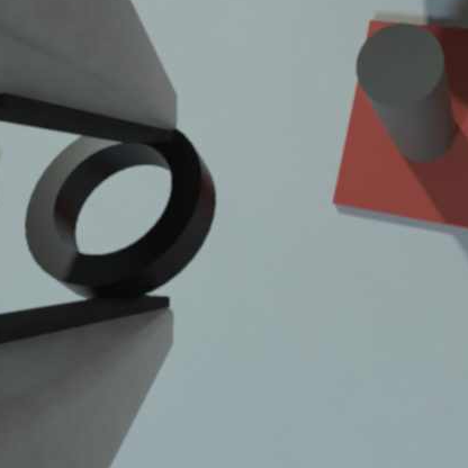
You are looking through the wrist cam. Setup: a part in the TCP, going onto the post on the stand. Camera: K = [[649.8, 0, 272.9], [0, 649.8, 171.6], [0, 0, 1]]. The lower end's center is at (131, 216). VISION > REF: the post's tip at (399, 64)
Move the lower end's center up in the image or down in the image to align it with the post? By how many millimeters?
up, 25 mm
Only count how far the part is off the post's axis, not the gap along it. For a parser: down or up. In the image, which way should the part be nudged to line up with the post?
up
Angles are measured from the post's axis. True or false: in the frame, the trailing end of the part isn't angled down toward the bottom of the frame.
True
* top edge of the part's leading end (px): (149, 141)
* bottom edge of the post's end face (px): (400, 106)
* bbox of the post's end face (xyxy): [356, 23, 443, 106]
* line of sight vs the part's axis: 40 degrees
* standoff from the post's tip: 29 mm
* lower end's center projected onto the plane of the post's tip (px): (229, 239)
